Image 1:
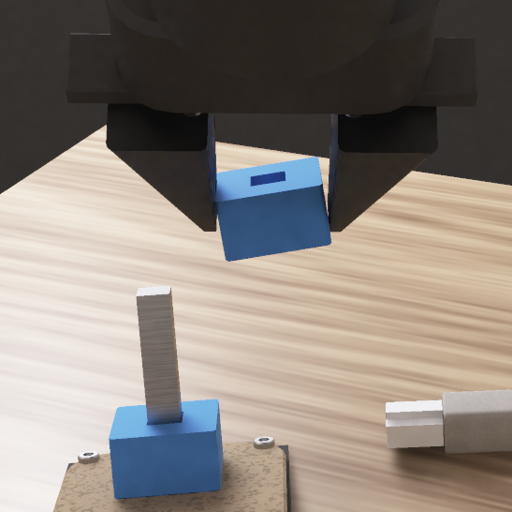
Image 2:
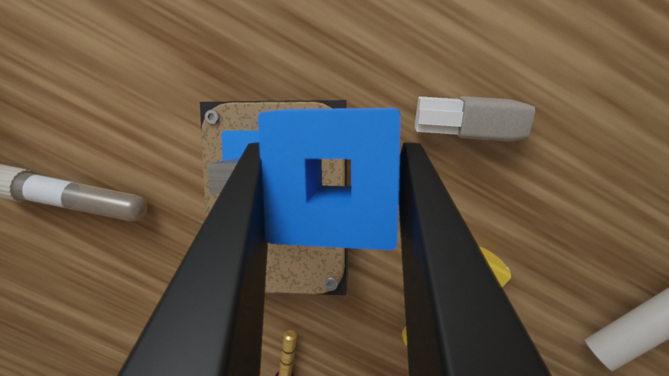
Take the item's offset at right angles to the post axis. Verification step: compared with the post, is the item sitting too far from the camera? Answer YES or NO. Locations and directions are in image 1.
YES

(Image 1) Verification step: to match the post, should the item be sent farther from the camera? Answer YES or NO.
NO

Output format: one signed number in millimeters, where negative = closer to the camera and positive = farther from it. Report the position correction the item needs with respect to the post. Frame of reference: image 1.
-2.6

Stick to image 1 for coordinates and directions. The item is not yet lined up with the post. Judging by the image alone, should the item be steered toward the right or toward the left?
Toward the left

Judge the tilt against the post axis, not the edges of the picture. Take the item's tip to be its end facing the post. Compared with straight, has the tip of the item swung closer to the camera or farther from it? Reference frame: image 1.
farther

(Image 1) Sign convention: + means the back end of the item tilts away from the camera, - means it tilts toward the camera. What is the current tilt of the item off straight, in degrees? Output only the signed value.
-5.4

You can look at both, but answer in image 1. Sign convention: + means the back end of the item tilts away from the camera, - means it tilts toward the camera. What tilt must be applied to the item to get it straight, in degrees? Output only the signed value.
+5.4

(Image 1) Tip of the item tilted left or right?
Right

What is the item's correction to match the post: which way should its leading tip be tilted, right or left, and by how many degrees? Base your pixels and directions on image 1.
Left, 5.3 degrees
